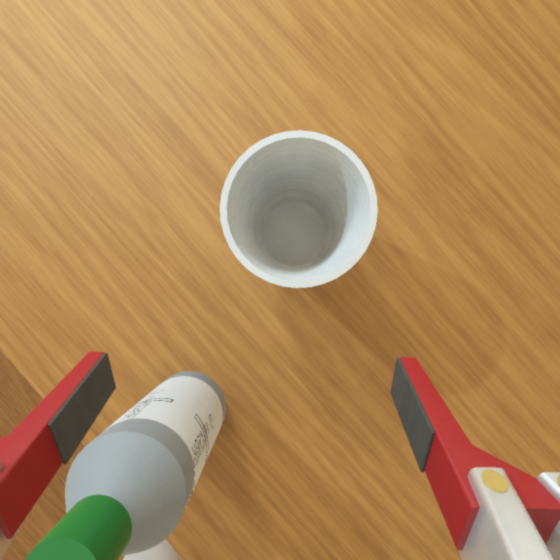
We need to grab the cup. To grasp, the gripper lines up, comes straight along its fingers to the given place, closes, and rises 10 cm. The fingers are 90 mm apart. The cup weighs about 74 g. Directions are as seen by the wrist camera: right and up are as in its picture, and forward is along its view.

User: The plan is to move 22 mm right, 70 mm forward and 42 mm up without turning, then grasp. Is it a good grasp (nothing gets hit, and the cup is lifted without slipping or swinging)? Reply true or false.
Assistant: false

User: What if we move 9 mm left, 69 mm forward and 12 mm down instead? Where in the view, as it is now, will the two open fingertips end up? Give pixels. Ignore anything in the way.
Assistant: (159, 358) and (331, 361)

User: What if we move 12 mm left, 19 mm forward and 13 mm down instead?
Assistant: (106, 391) and (345, 395)

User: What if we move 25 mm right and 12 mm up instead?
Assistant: (189, 334) and (470, 339)
